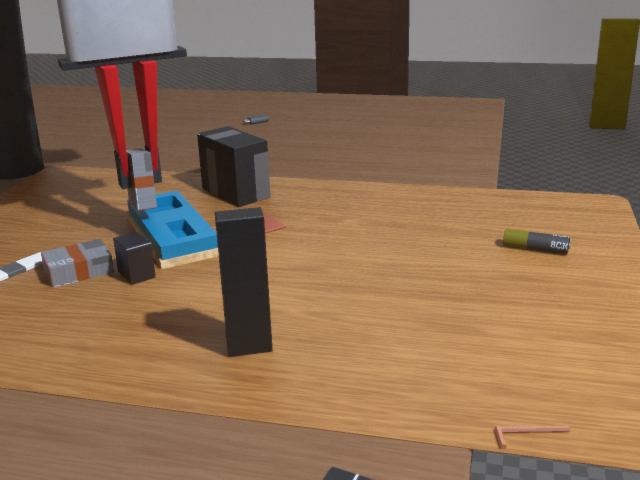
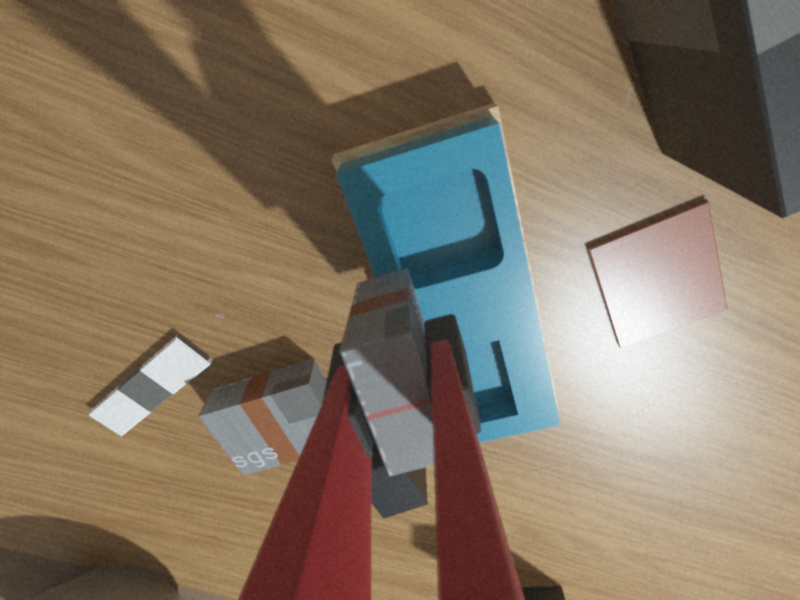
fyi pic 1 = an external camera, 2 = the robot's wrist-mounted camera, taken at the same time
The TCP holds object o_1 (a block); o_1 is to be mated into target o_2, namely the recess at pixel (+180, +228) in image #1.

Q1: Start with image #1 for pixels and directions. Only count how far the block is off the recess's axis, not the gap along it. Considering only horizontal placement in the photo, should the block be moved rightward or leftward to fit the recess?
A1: It should be moved rightward.
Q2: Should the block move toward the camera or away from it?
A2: toward
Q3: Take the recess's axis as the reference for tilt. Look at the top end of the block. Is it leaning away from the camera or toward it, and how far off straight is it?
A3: Away from the camera, 10 degrees
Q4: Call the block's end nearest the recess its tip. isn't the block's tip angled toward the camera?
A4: yes
